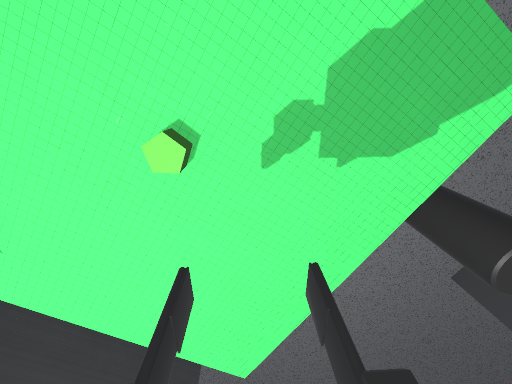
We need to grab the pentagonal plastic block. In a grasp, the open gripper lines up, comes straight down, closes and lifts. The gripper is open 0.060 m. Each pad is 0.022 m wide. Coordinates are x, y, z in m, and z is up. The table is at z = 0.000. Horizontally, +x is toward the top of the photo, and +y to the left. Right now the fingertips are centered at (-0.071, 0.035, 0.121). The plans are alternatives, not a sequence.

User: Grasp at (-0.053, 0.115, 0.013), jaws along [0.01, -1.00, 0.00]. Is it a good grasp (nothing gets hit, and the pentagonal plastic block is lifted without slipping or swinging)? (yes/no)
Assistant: no

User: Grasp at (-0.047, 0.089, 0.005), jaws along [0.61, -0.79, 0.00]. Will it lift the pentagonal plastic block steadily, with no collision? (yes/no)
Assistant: no

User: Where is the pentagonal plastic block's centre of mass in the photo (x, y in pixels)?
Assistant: (169, 152)

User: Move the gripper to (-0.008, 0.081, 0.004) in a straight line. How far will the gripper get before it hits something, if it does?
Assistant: About 0.116 m

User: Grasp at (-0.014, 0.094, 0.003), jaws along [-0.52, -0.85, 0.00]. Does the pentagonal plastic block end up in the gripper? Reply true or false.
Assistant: true

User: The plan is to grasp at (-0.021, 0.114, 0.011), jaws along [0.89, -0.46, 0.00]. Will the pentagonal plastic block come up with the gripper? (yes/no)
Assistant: yes
